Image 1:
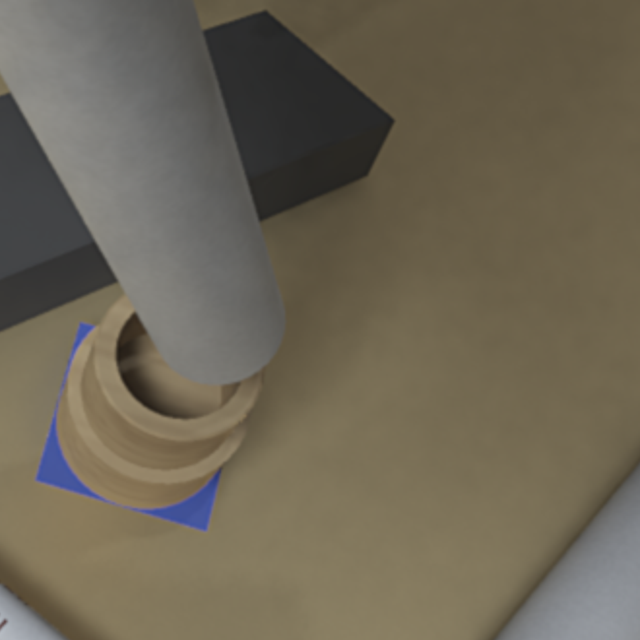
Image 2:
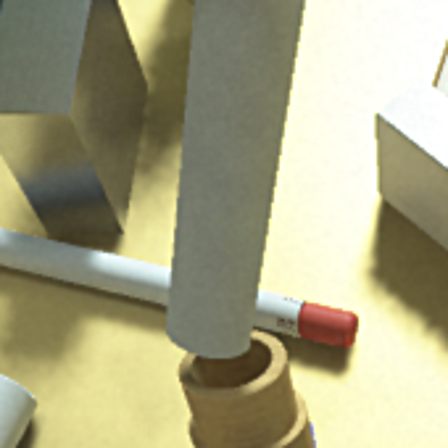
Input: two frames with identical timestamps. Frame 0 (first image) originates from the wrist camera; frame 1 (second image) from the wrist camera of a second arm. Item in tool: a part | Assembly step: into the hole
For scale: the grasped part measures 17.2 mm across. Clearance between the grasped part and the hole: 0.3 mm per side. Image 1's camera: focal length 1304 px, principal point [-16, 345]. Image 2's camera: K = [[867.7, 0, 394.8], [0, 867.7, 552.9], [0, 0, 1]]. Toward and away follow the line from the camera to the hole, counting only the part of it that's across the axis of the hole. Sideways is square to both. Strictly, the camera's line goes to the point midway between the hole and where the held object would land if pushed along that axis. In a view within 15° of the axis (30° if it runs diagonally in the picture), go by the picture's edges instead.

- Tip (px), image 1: [218, 322]
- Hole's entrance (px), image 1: [180, 356]
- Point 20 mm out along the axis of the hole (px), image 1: [210, 302]
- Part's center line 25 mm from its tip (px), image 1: [184, 242]
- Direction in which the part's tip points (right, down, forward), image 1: [0.31, 0.35, 0.88]
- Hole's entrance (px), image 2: [231, 362]
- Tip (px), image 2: [208, 335]
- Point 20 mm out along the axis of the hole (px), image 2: [208, 280]
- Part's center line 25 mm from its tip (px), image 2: [223, 217]
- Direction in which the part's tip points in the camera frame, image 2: [-0.25, 0.71, 0.65]
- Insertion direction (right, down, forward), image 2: [0.08, 0.63, 0.77]
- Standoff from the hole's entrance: 9.3 mm
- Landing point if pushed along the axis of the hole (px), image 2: [219, 371]
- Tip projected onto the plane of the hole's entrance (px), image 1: [204, 346]
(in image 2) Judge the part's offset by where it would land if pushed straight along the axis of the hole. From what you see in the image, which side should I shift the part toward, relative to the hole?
The right
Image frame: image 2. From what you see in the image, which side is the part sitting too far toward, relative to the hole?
The left
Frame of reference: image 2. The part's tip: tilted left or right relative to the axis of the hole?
Left
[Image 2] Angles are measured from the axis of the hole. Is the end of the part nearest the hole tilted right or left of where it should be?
left
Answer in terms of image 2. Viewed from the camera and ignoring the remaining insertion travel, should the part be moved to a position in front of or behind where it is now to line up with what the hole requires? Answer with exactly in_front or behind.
behind
